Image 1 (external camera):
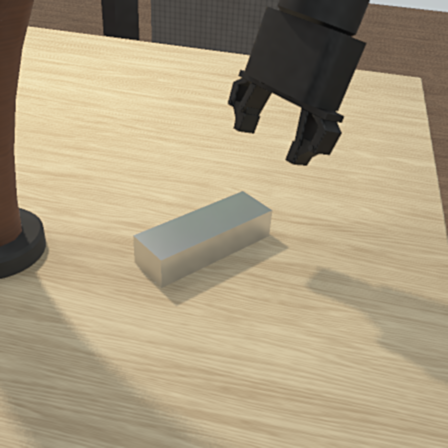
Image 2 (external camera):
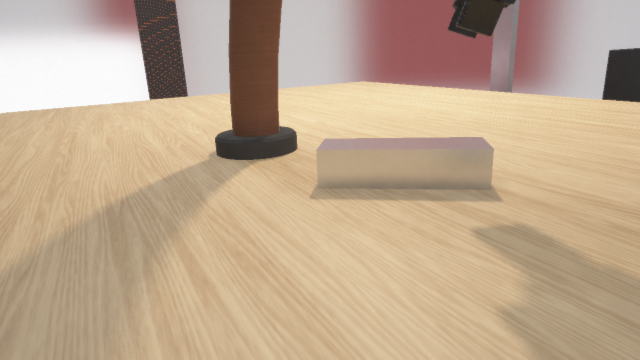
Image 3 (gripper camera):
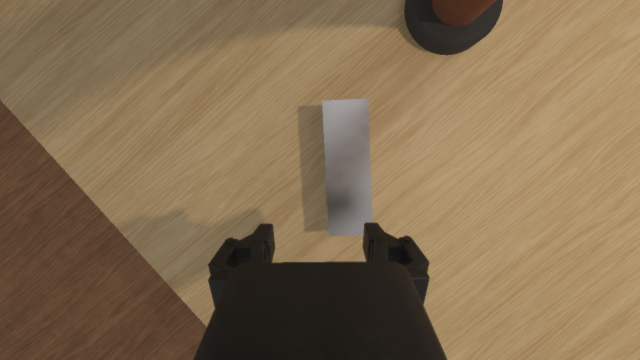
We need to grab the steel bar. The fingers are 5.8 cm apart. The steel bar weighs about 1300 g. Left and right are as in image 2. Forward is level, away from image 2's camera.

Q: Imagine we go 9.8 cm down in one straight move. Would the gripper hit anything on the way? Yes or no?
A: Yes
